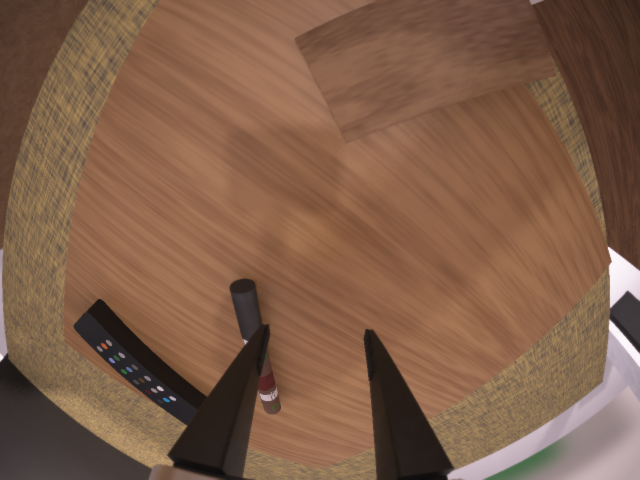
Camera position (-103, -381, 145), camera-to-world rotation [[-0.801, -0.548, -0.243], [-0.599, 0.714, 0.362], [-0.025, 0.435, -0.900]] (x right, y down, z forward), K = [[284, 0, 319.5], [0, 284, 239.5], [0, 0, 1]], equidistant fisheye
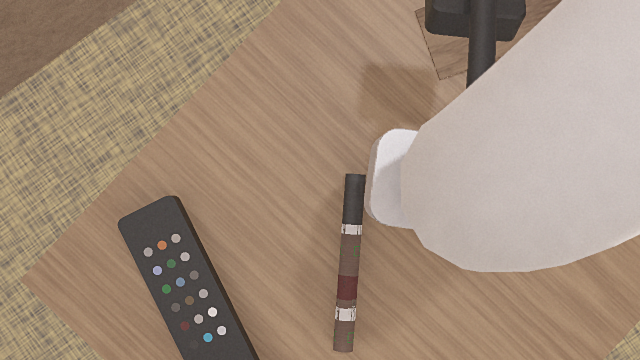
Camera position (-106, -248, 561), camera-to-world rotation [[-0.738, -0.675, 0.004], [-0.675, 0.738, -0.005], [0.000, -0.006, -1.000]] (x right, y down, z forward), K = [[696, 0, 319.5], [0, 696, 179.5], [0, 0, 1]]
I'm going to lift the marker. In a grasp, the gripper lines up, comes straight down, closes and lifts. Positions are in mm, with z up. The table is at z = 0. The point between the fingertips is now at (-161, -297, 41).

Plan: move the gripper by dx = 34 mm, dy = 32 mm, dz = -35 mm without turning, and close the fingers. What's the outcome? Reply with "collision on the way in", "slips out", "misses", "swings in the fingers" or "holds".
holds

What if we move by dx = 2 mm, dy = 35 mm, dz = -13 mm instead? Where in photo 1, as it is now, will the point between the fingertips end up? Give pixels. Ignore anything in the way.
(281, 346)

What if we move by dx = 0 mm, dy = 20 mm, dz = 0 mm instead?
(294, 352)

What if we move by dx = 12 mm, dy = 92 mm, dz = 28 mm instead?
(214, 427)

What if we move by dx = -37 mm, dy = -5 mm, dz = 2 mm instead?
(376, 358)
